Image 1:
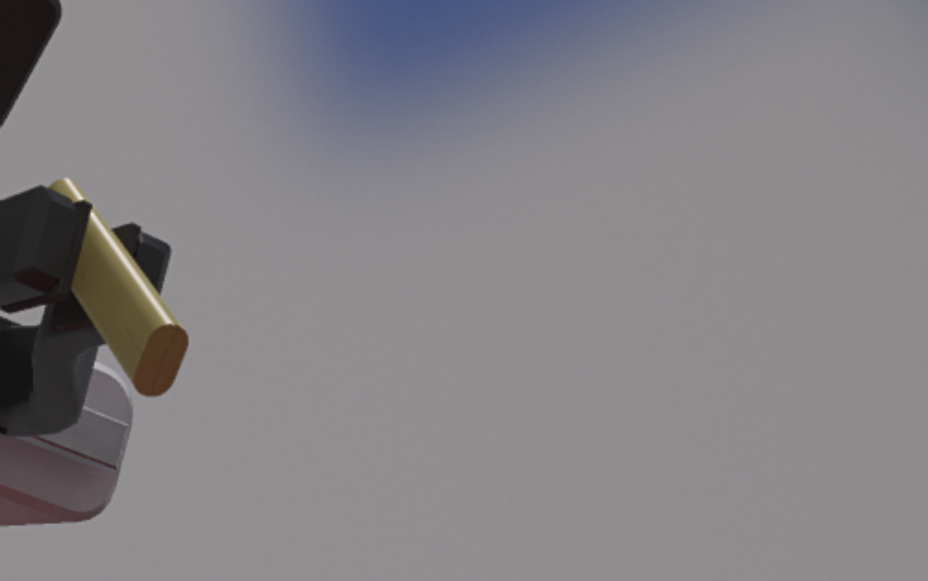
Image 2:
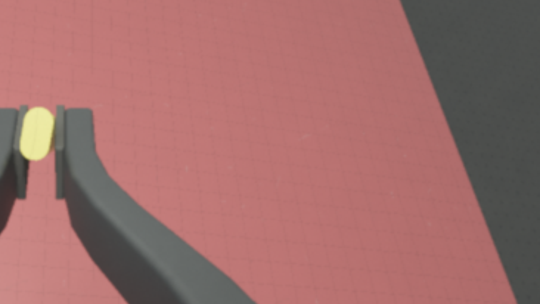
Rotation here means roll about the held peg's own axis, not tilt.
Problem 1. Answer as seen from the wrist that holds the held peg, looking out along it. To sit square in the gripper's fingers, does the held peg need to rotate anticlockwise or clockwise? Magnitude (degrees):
anticlockwise, 10°
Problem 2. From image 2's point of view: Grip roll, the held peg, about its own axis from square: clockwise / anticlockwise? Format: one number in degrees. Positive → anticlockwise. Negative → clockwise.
-10
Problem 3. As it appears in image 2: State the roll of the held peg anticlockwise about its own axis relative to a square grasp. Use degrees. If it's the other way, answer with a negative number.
-10
